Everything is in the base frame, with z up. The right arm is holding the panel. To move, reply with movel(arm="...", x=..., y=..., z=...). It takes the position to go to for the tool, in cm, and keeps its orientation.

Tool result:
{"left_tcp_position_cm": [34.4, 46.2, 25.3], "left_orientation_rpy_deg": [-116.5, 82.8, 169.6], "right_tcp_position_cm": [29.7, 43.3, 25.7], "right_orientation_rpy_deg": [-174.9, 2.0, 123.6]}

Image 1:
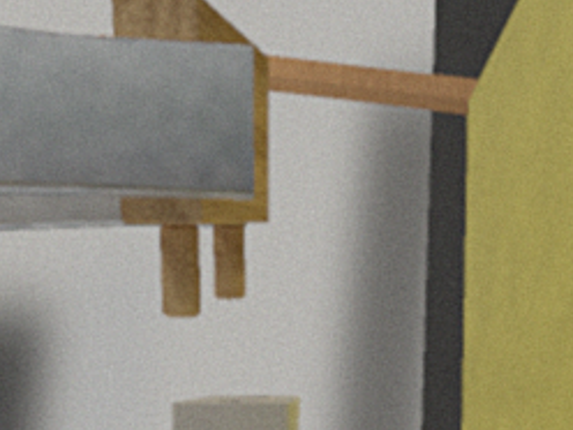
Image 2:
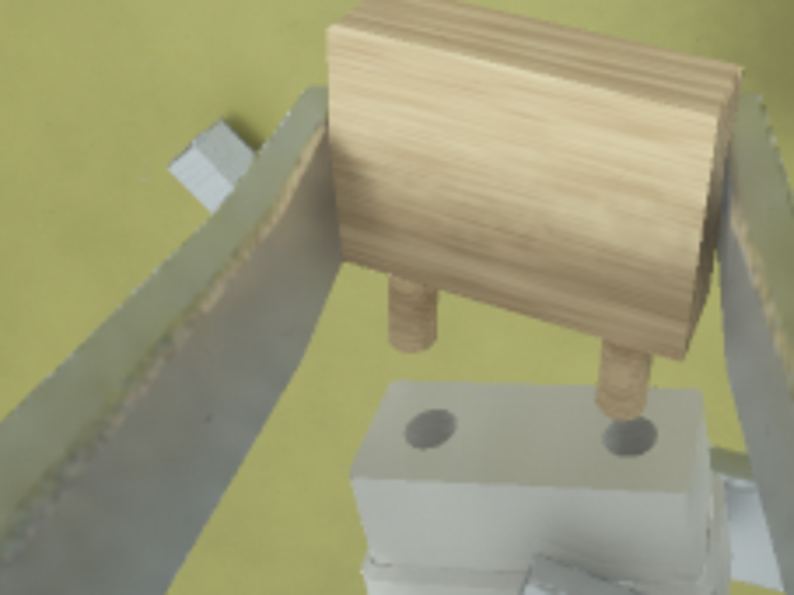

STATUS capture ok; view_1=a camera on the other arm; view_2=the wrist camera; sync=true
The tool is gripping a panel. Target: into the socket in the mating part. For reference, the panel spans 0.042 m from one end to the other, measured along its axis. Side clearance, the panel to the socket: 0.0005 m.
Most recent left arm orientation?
[-116.5, 82.8, 169.6]

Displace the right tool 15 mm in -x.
movel(arm="right", x=28.2, y=43.3, z=25.7)
